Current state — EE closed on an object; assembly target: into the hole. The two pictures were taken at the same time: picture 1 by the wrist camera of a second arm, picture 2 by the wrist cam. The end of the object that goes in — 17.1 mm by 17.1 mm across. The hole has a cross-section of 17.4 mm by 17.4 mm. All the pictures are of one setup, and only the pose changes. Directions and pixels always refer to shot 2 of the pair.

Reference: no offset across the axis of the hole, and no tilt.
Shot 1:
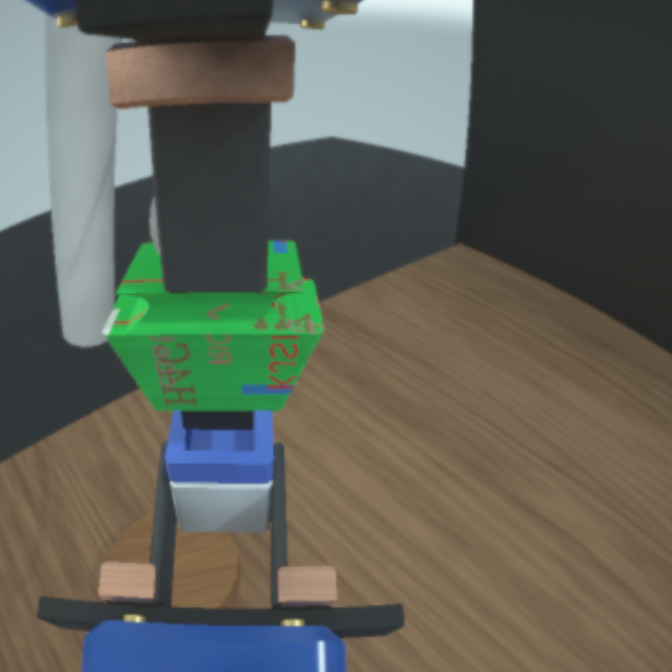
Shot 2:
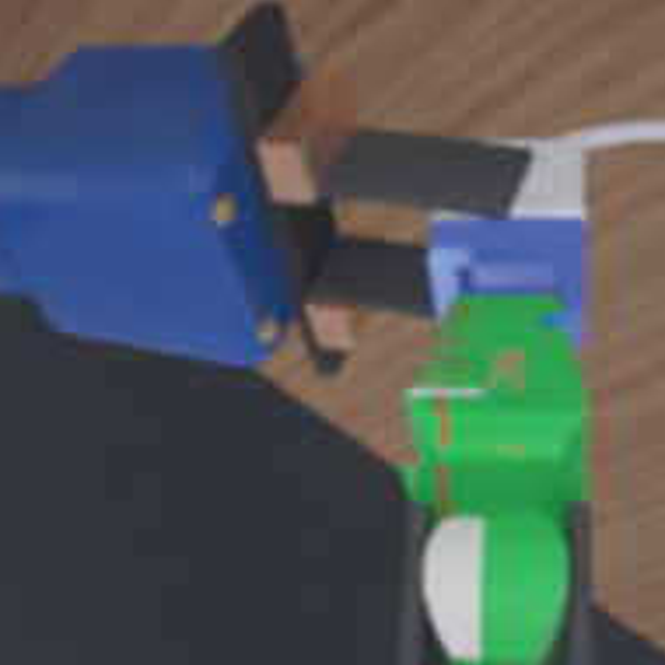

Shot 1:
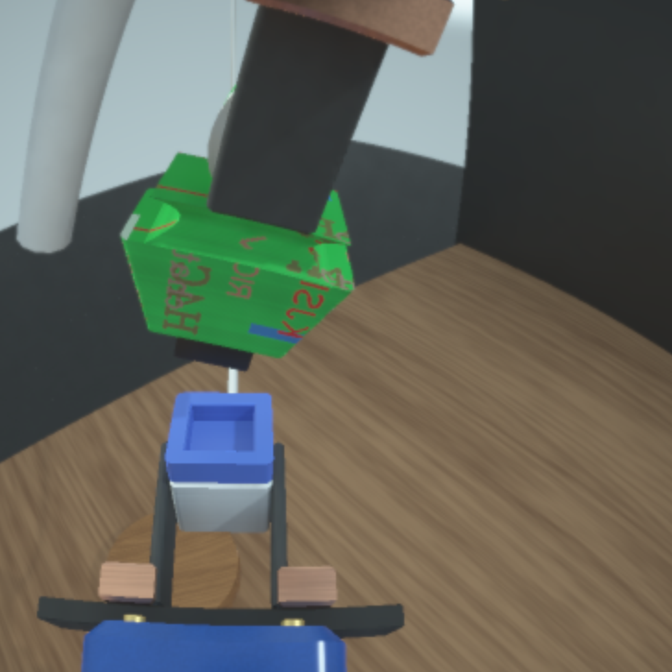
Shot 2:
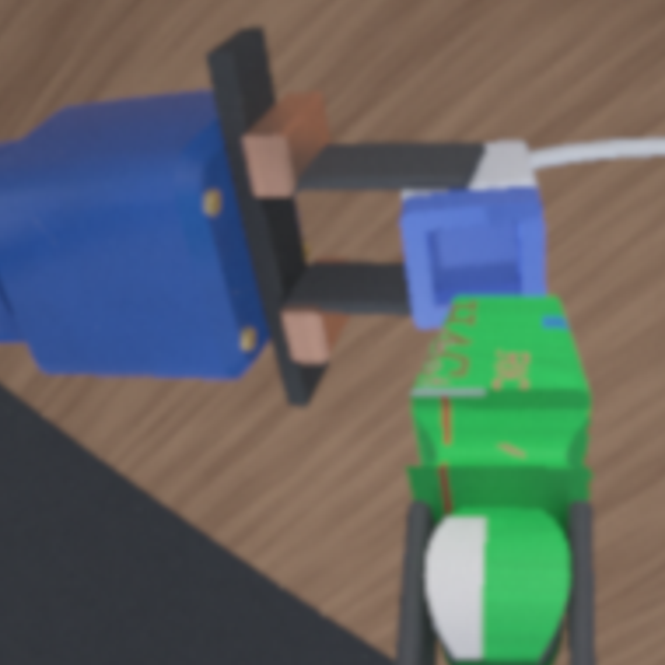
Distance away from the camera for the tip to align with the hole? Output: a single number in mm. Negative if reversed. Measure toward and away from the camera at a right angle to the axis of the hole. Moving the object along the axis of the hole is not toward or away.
0.9
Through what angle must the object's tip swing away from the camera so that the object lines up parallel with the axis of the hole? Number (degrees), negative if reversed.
14
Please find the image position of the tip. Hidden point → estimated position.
(509, 327)
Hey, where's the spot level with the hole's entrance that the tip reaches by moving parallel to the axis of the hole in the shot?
(499, 260)

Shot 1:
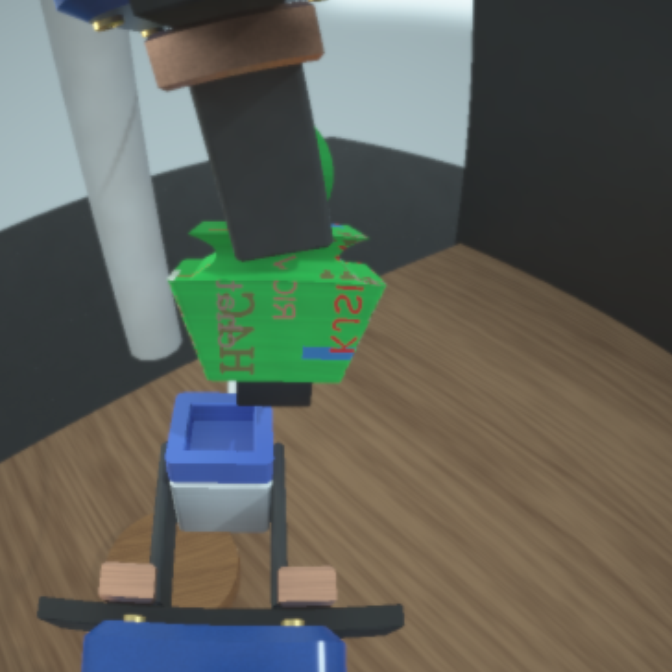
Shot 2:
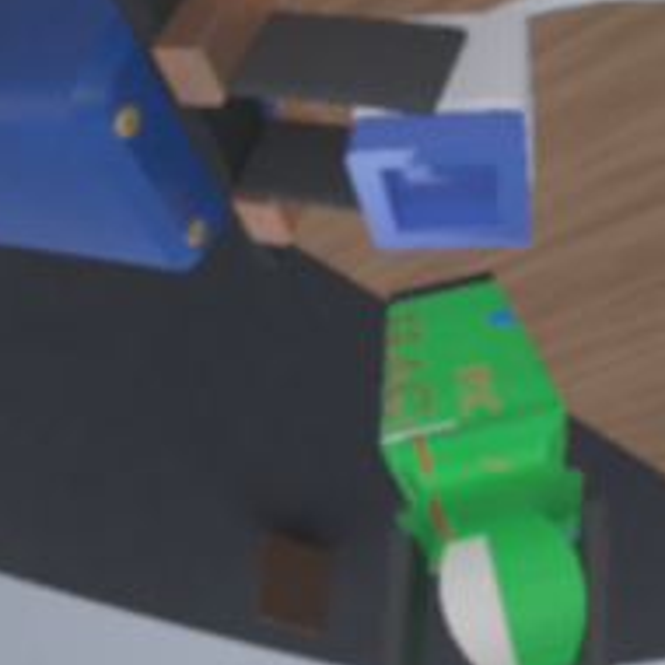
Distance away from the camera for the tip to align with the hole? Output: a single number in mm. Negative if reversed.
-13.1
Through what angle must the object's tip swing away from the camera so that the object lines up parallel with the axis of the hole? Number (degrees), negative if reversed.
-2
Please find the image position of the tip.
(445, 306)
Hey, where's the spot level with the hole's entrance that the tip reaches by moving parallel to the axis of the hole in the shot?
(449, 245)

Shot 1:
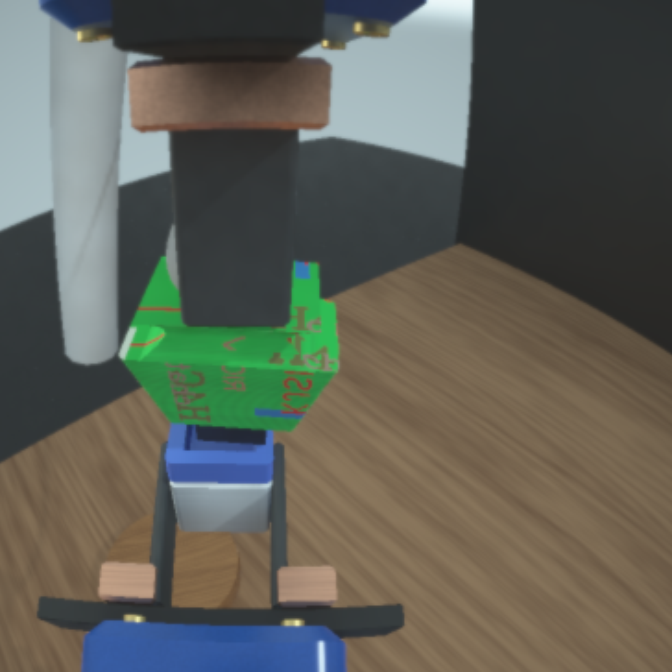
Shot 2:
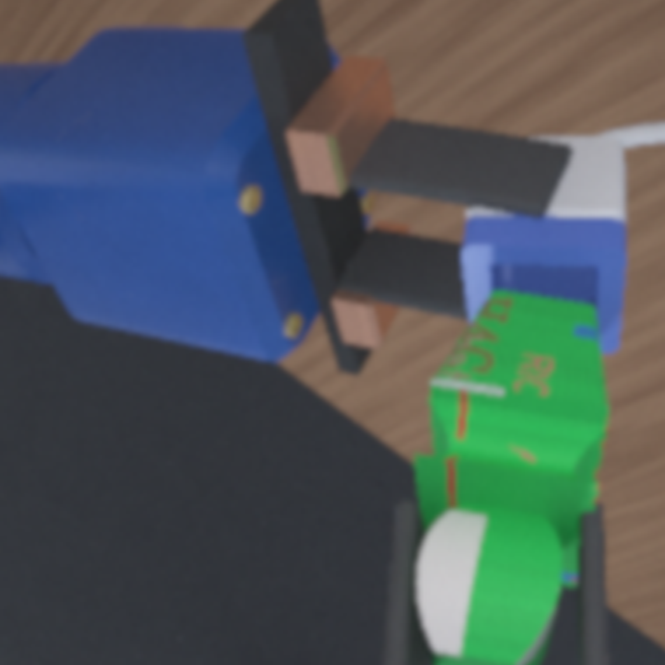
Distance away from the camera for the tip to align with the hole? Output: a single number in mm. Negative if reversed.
-3.6
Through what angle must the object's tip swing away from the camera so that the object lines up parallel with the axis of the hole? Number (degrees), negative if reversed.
1
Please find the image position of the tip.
(543, 327)
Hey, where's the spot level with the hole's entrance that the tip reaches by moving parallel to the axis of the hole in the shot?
(544, 316)

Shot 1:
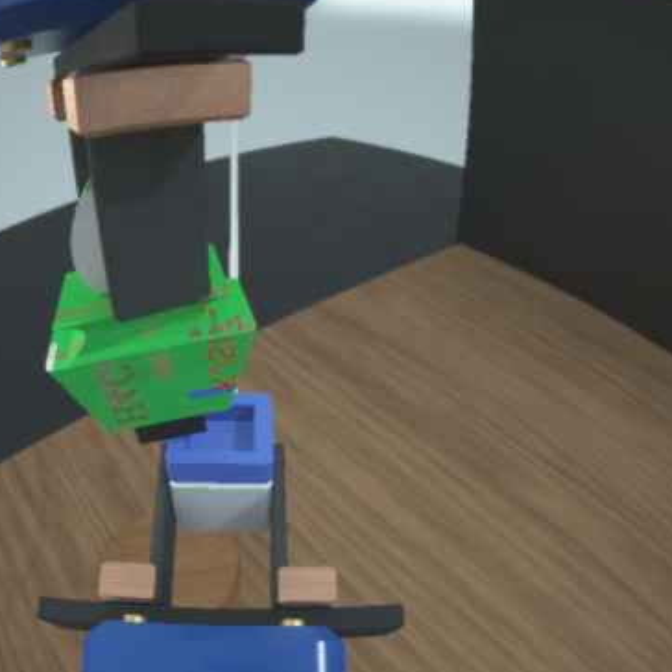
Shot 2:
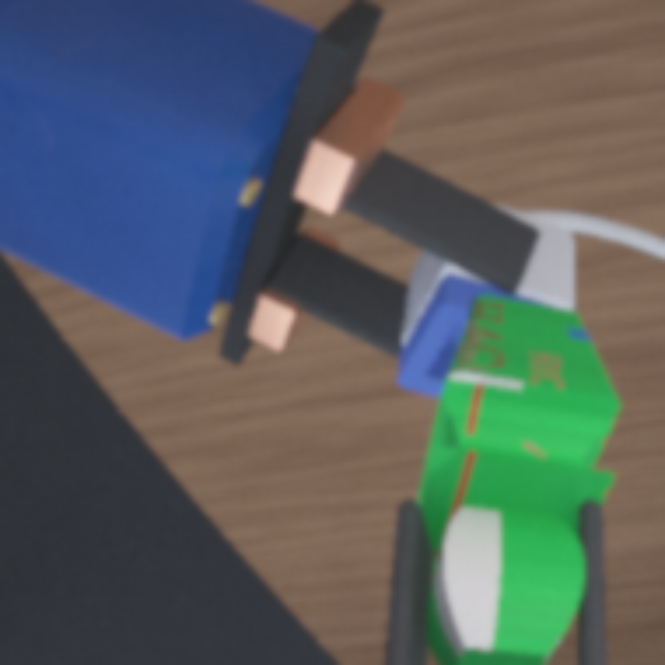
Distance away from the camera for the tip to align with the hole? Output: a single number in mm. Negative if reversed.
12.2
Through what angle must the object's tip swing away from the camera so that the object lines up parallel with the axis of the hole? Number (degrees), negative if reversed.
-4
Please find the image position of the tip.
(511, 337)
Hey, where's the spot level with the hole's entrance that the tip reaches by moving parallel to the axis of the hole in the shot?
(511, 324)

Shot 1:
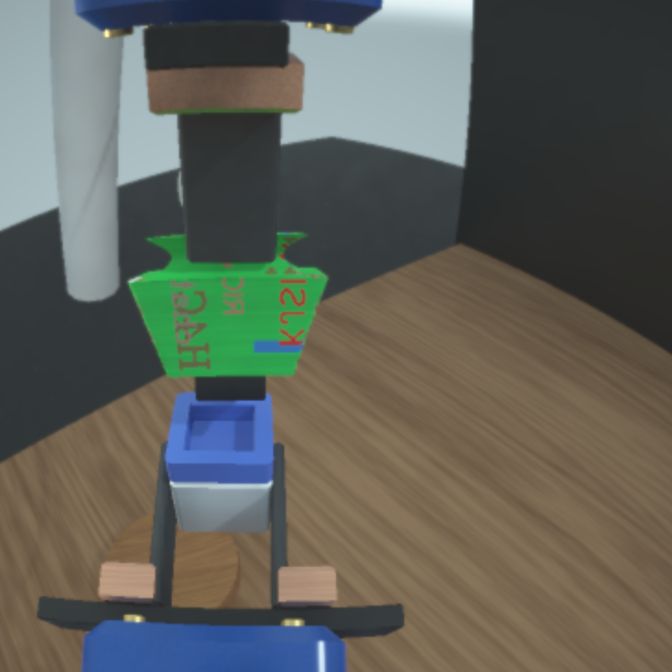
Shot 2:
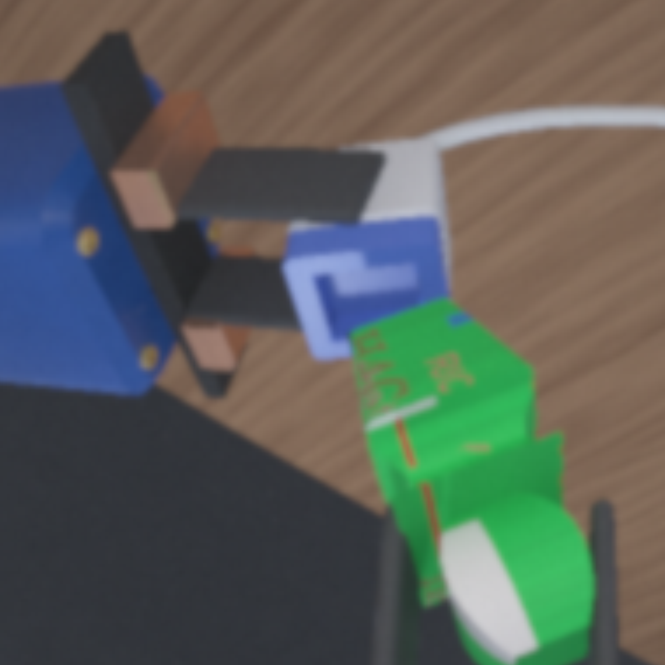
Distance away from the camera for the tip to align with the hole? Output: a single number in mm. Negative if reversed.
-2.1
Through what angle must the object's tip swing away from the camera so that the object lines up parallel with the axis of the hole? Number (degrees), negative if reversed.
-4
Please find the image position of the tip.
(399, 348)
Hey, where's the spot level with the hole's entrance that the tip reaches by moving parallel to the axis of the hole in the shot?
(400, 313)
